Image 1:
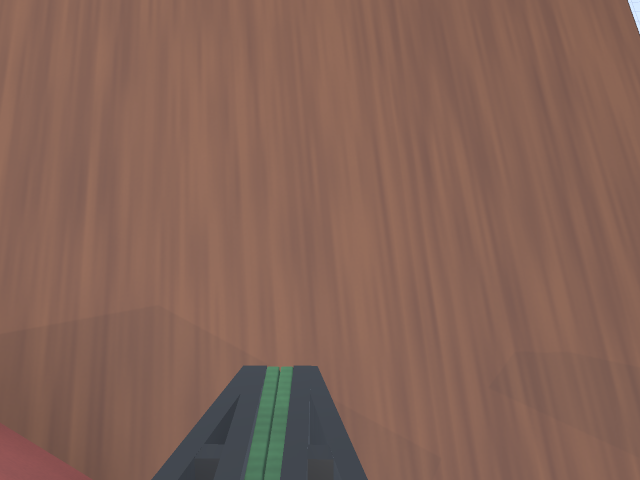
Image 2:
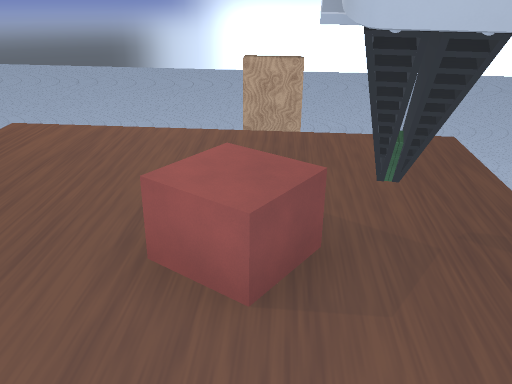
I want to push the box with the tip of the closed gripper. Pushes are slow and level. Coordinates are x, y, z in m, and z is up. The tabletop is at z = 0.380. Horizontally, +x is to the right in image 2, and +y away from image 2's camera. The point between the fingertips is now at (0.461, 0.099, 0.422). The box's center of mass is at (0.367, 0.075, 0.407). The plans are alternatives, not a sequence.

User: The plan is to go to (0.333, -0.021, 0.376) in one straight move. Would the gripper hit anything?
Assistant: Yes.

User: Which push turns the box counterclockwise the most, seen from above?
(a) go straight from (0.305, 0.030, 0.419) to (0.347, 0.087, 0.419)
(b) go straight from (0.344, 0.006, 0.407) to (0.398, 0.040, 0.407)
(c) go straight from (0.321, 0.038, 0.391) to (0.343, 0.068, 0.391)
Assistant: (b)

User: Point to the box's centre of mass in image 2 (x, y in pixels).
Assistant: (236, 213)

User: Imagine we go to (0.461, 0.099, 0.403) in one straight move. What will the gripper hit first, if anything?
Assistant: Nothing

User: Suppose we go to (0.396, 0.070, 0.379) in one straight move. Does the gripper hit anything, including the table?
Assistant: Yes

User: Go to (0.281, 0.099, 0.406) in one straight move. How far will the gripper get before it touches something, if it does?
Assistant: About 0.031 m
